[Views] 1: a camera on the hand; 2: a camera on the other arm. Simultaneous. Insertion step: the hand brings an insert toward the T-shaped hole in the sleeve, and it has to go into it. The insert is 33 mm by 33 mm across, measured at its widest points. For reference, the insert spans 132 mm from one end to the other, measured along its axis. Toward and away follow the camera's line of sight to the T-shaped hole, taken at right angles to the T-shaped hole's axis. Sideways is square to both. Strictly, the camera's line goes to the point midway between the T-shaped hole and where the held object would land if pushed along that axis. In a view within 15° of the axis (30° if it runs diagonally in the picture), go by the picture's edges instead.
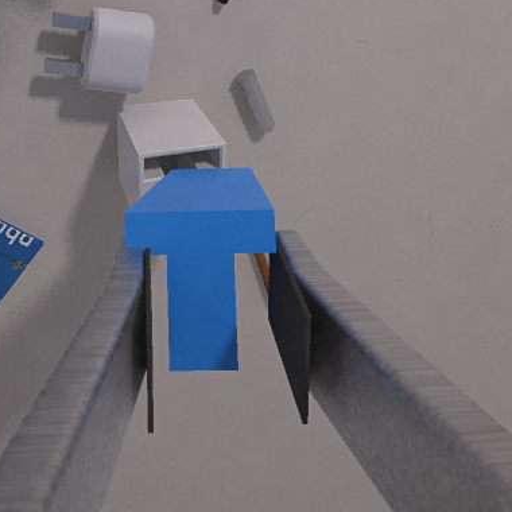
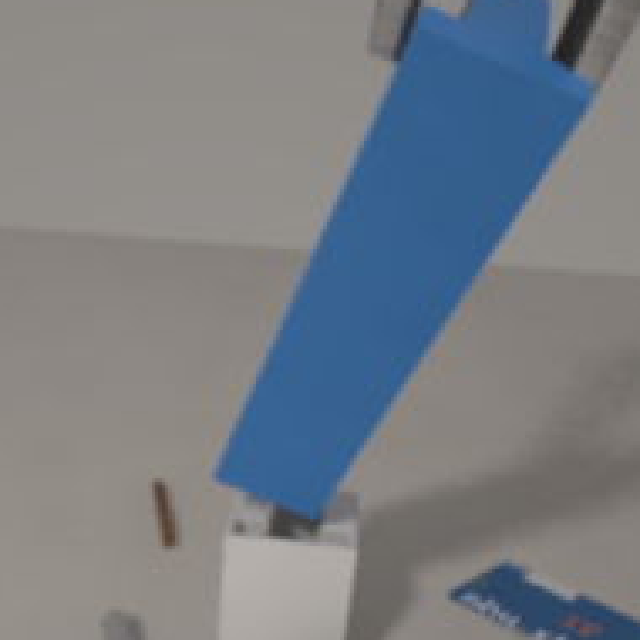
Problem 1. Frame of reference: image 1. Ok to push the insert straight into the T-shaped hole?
No. Swing the insert's back end 5 deg to the right and 29 deg further from the camera, pivoting on its tip. Shift the insert 6.8 mm to the left and 4.5 mm nearer to the camera. Then guide it straight in.
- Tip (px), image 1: x=212, y=209
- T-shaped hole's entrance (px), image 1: x=183, y=189
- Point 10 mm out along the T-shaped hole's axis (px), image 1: x=189, y=201
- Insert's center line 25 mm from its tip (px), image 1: x=211, y=217
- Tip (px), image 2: x=275, y=459
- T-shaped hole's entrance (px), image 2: x=296, y=512
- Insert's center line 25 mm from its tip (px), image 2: x=304, y=406
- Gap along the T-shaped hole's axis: 16.7 mm
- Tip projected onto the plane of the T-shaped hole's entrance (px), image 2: x=271, y=508
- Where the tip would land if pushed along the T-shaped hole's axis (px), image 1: x=201, y=189
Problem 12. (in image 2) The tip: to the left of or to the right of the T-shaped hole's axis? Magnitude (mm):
8.0 mm left
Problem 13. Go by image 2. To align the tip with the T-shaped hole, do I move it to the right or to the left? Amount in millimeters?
8.0 mm right
